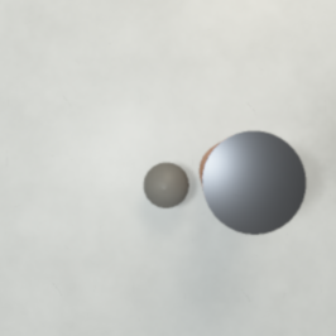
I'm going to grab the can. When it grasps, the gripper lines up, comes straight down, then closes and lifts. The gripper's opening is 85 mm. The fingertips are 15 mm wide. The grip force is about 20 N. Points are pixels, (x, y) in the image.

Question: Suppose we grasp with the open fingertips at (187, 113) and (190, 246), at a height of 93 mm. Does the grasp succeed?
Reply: No.
